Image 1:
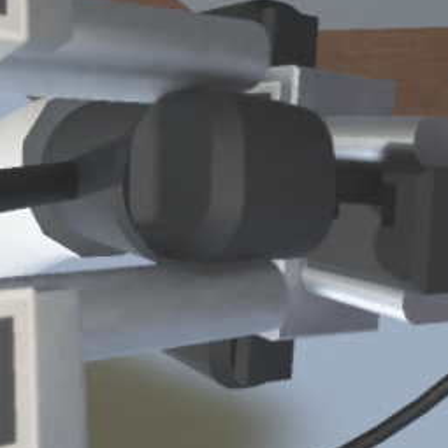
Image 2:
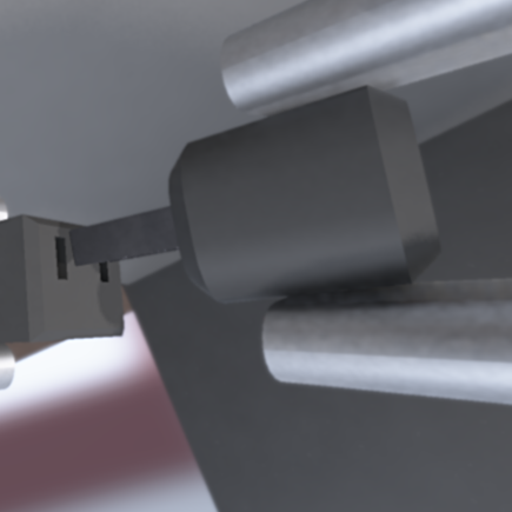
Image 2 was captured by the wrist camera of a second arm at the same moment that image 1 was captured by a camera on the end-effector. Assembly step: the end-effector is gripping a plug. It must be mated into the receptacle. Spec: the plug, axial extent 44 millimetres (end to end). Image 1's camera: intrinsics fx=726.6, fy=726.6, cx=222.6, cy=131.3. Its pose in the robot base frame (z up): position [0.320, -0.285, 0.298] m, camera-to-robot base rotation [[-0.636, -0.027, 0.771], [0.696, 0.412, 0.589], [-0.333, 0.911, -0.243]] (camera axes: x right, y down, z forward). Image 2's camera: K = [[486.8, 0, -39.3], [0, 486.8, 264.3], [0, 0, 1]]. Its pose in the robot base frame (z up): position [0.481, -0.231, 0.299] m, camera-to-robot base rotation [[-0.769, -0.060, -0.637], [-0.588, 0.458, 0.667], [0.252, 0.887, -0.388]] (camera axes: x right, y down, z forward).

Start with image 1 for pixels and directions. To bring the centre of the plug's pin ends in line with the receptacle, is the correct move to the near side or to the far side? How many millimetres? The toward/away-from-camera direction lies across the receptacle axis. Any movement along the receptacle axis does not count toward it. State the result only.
near side, 0.5 mm
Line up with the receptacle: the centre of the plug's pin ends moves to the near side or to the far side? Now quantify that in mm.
near side, 0.5 mm
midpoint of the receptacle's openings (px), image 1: [360, 201]
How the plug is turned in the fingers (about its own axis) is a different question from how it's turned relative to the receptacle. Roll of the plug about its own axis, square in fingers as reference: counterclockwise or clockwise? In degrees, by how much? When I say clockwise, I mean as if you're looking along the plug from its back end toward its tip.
clockwise, 3 degrees
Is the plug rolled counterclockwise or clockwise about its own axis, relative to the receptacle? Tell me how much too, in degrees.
counterclockwise, 8 degrees
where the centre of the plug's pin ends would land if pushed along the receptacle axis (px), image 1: [358, 190]
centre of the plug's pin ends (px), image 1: [350, 189]
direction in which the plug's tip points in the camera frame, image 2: [-0.72, 0.16, 0.68]
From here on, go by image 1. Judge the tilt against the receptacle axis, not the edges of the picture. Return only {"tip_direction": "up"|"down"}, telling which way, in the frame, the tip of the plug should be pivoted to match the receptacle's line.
{"tip_direction": "up"}
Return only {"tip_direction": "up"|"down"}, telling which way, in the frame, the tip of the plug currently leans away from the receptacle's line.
{"tip_direction": "down"}
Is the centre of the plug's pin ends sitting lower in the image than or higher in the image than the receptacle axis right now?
higher
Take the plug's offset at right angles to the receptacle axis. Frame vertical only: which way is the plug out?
Toward the top
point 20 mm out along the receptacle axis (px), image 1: [281, 199]
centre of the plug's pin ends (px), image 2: [90, 247]
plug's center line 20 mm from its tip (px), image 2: [207, 222]
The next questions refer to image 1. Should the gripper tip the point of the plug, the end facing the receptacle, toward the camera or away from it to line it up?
Toward the camera
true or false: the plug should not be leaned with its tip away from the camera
true
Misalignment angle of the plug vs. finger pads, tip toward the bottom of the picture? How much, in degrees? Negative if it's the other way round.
3
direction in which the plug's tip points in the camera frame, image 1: [0.69, 0.12, 0.72]
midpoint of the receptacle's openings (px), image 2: [83, 260]
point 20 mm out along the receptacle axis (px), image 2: [190, 242]
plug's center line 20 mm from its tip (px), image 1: [280, 182]
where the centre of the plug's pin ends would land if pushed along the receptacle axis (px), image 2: [80, 249]
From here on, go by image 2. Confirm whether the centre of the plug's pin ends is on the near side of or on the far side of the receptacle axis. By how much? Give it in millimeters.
near side, 0.3 mm
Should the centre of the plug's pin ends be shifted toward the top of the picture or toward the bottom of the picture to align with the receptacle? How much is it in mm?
down, 2.1 mm
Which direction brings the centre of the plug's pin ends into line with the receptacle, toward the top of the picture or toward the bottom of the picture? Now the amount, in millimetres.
down, 2.1 mm
